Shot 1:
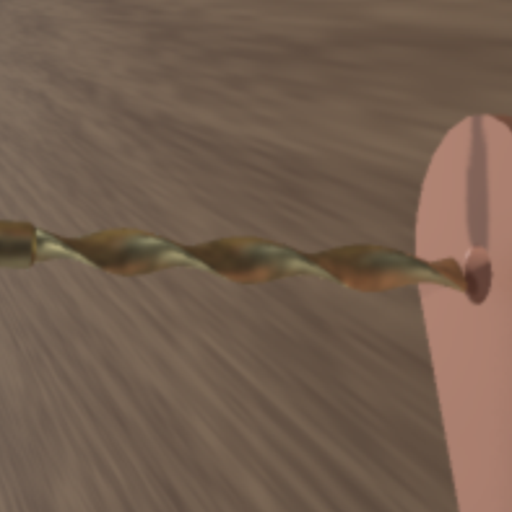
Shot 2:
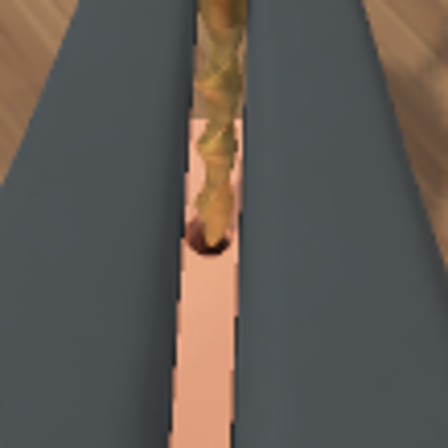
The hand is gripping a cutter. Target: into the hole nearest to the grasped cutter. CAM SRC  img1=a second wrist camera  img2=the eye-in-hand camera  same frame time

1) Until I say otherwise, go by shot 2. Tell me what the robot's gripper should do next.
It's lined up and straight, so push it straight in.
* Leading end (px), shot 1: (457, 274)
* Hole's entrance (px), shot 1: (476, 274)
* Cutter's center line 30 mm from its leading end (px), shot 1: (35, 246)
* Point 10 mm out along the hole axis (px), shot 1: (336, 265)
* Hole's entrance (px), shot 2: (209, 233)
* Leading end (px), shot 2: (211, 227)
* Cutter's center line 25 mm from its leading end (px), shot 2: (220, 54)
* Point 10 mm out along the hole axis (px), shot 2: (212, 171)
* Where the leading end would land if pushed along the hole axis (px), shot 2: (211, 236)
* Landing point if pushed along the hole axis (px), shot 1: (478, 276)
